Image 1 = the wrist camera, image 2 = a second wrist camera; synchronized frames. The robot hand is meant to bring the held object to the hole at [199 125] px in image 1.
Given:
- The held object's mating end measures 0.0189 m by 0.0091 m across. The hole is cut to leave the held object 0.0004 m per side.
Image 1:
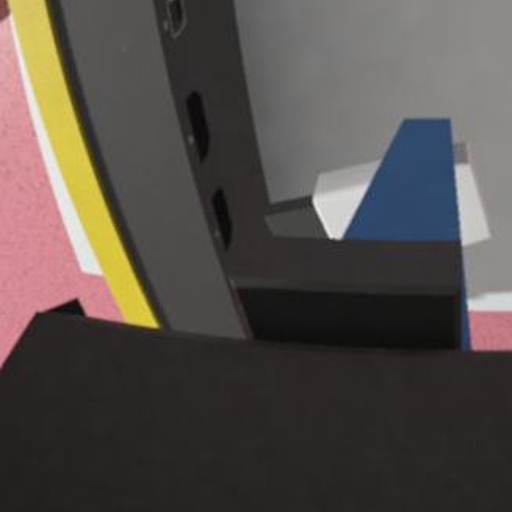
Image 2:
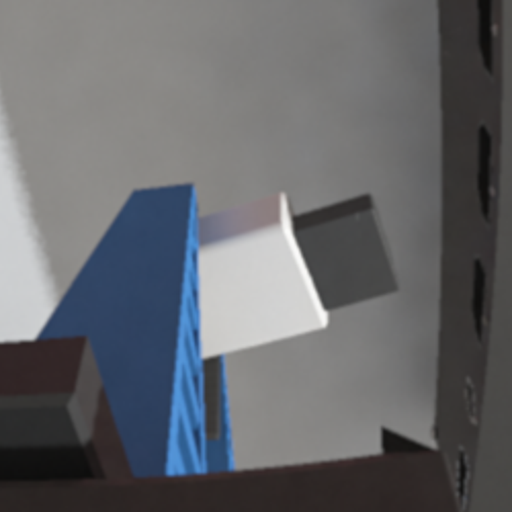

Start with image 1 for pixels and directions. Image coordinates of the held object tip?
(281, 233)
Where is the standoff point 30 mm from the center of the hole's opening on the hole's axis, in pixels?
(304, 123)
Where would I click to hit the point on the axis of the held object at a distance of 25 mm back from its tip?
(368, 215)
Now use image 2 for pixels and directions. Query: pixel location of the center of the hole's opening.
(478, 297)
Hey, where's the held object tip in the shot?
(384, 237)
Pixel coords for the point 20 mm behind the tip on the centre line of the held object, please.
(282, 267)
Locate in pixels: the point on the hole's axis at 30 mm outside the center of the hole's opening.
(343, 312)
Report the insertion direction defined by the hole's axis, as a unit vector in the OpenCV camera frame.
[0.99, -0.10, -0.11]
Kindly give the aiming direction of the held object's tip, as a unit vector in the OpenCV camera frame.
[0.93, -0.30, -0.22]
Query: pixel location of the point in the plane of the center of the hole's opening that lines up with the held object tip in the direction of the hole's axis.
(499, 224)
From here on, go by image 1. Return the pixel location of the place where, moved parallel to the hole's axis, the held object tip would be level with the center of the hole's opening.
(207, 231)
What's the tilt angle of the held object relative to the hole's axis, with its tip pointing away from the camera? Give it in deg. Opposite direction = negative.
7
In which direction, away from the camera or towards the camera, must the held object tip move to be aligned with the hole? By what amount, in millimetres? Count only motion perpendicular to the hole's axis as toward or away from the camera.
5.0 mm towards
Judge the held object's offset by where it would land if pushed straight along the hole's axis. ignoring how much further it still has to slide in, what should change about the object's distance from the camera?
make it closer
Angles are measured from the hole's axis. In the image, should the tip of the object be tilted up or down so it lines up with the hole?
up
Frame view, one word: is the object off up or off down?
down
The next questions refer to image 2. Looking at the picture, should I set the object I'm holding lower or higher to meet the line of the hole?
lower
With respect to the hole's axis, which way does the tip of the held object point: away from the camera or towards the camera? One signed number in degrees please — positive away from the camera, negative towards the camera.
-9
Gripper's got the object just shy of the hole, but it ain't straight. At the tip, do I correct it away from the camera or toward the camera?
Away
